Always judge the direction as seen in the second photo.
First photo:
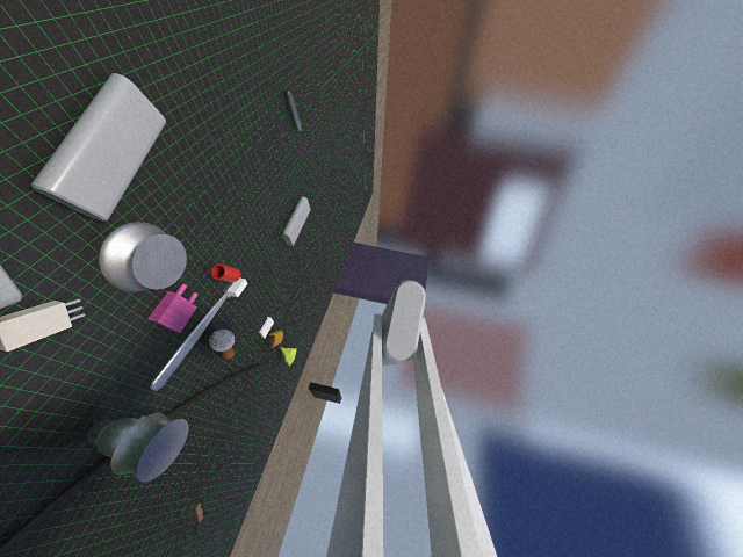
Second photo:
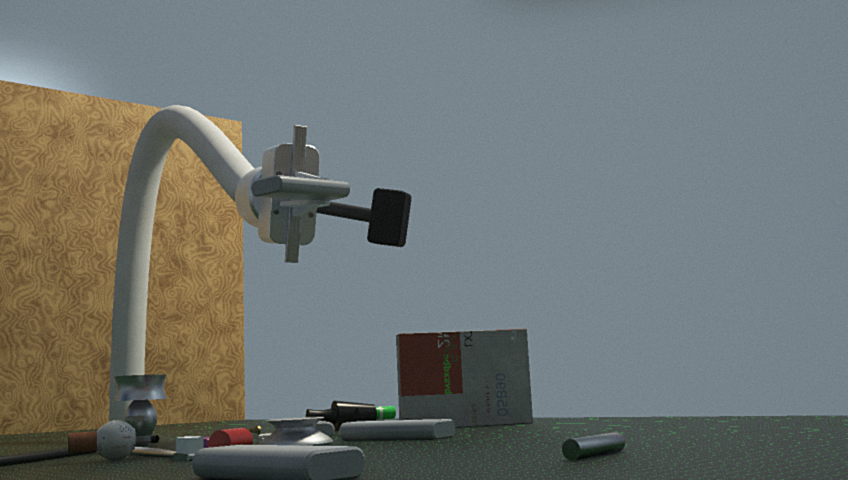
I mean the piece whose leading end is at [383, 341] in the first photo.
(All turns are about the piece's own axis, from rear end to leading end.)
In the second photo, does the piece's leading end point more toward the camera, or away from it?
toward

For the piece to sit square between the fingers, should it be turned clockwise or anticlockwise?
clockwise
